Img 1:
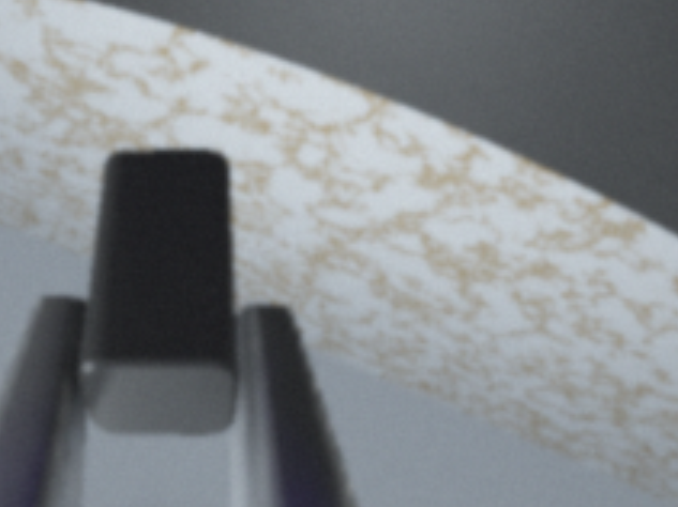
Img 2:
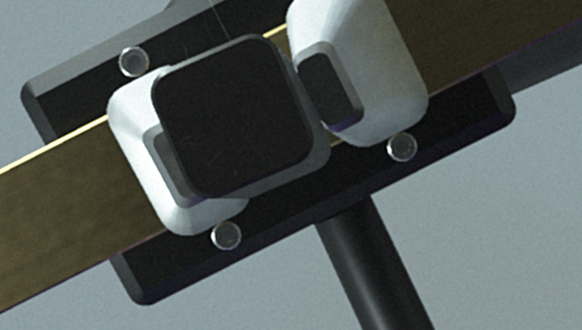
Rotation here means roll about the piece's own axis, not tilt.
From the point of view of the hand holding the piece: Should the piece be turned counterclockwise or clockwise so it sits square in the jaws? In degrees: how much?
Clockwise, 4 degrees
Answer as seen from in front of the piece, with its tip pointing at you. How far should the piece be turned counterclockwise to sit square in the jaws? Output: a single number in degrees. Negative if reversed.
4
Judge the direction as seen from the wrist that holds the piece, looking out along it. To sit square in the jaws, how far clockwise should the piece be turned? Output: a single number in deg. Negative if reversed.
4
